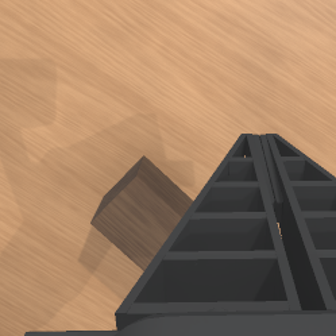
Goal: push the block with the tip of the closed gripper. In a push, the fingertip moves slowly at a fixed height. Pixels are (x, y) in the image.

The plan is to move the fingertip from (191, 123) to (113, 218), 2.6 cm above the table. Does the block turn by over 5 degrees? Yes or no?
Yes
